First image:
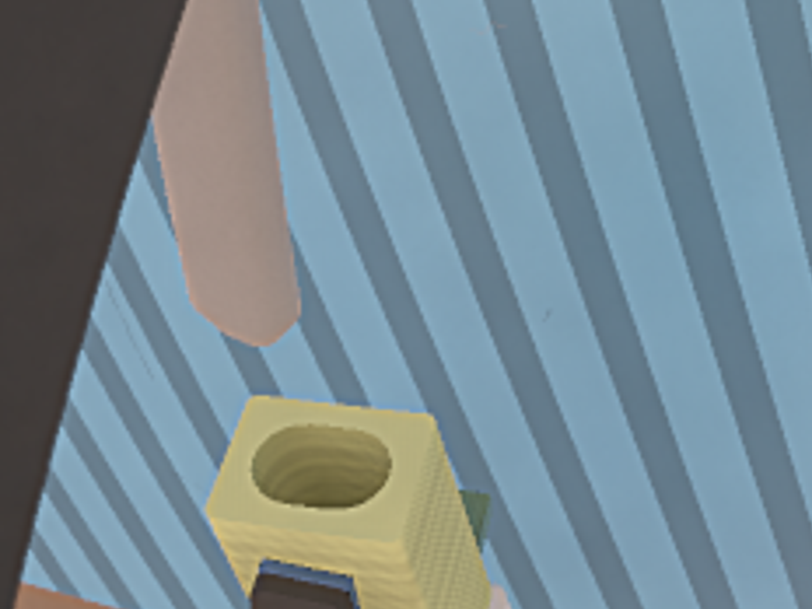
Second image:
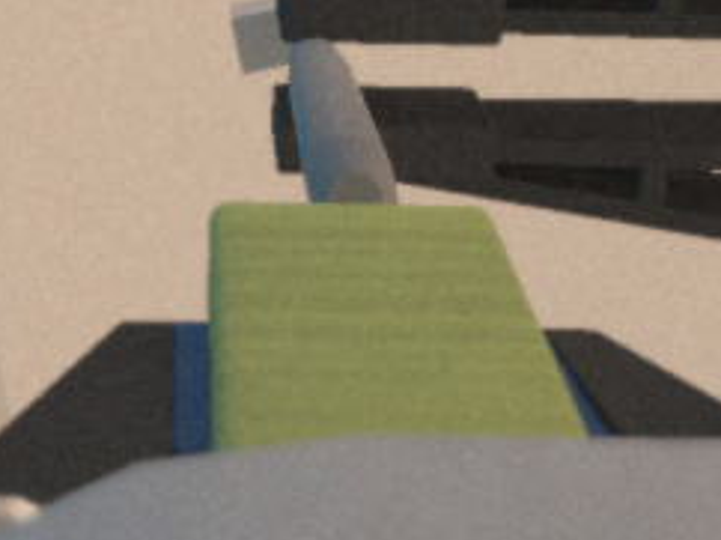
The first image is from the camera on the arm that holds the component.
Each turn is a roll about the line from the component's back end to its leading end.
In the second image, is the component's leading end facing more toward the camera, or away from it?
toward

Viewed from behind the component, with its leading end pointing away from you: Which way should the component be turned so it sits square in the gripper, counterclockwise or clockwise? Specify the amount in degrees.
counterclockwise, 13.7°
